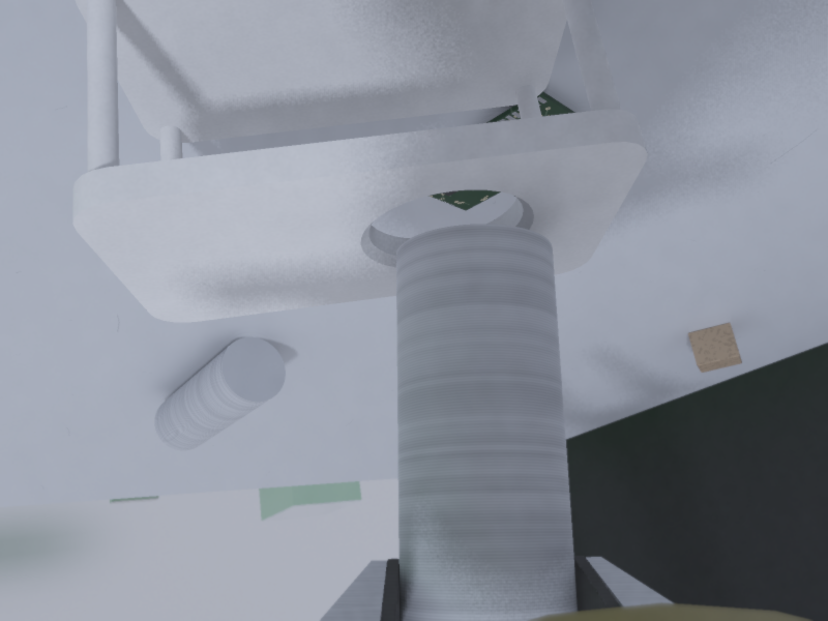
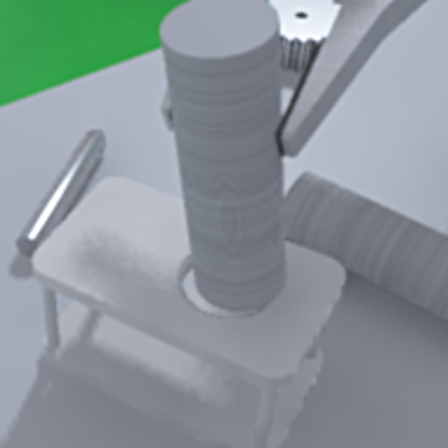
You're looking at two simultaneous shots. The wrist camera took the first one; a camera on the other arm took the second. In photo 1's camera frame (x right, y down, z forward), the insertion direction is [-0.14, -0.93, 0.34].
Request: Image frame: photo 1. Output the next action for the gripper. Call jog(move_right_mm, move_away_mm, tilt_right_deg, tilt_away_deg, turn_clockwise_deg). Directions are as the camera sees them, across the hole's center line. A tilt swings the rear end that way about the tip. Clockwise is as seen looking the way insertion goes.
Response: jog(-4.3, -1.4, 8, -2, 0)
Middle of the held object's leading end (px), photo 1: (473, 254)
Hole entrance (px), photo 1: (447, 233)
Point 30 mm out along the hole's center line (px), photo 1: (473, 380)
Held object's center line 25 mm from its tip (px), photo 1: (478, 380)
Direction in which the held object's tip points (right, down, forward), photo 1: [-0.01, -0.96, 0.28]
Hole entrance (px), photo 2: (227, 279)
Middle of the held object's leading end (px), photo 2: (239, 276)
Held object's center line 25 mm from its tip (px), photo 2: (235, 222)
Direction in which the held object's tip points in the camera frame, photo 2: [0.17, 0.70, 0.69]
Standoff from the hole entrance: 4.7 mm
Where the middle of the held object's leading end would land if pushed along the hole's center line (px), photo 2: (238, 285)
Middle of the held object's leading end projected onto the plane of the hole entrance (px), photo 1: (469, 232)
